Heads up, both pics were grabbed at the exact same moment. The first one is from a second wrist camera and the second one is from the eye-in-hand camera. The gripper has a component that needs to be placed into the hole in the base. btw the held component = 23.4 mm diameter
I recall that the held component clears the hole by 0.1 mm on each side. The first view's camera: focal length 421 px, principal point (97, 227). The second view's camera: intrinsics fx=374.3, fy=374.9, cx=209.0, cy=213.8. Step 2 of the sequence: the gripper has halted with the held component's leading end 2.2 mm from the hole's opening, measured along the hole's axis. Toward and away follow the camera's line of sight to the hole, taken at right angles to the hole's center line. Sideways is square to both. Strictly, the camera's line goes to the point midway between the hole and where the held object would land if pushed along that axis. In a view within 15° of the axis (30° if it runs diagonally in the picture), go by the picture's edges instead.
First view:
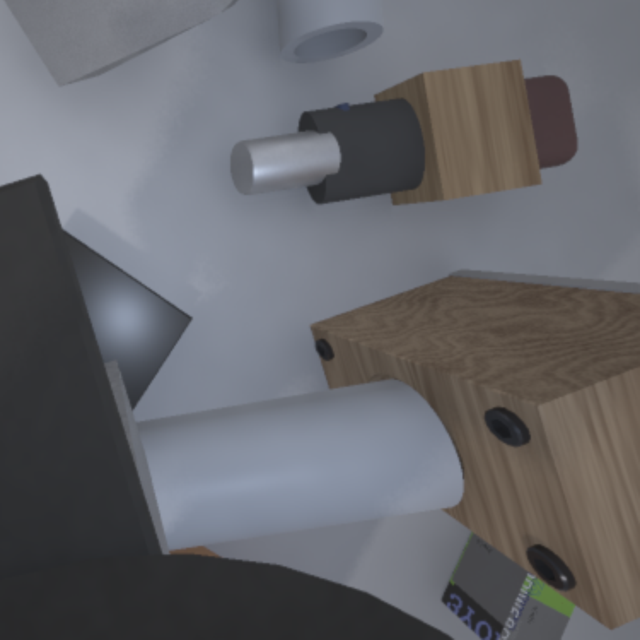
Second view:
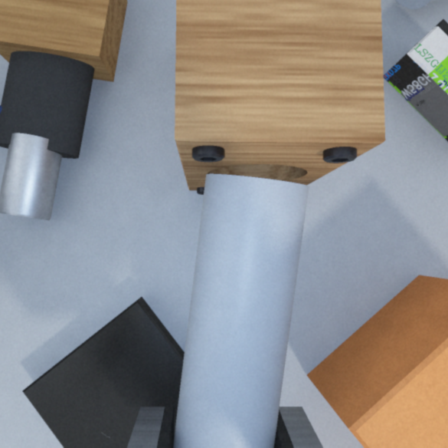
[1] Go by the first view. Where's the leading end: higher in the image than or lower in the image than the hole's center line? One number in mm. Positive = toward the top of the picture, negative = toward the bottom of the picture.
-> -1.9
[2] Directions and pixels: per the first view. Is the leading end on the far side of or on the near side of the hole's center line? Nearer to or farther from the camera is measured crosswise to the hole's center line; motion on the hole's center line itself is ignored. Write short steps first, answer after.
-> The first view: leading end at (414, 439), hole at (409, 429)
The second view: leading end at (256, 180), hole at (256, 174)
Let g be the gap along the axis, d the offset away from the first view's camera, and s the offset downward in the first view
s ≈ 1.9 mm
In the first view it looks 0.2 mm out along the axis: 0.87 g + 0.49 d = 0.2
In the second view it looks 0.1 mm across the axis (right is positive): 0.47 d + 0.88 s = 0.1
Solving: g = 2.1 mm, d = -3.3 mm
Answer: near side
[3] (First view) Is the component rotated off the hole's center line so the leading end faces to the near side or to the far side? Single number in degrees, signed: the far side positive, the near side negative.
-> -2
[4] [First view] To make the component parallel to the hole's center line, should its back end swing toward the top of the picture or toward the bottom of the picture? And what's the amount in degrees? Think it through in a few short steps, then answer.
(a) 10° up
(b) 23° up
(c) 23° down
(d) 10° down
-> Leading end at (414, 439)
50 mm back along its center line: (173, 478)
If it were straight, that would be at (187, 526)
The difference has a component of 50.4 px toward the top of the picture
At about 5.99 px/mm, that's 50.4 / 5.99 = 8.4 mm
Its back end leans asin(8.4 / 50) = 10° that way, so its leading end points toward the bottom of the picture
Answer: d
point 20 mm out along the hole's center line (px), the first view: (325, 461)
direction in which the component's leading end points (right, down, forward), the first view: [0.98, -0.18, -0.04]
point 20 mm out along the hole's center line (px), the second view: (256, 258)
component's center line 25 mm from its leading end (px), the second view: (243, 288)
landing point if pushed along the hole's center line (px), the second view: (256, 171)
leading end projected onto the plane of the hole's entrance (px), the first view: (424, 435)
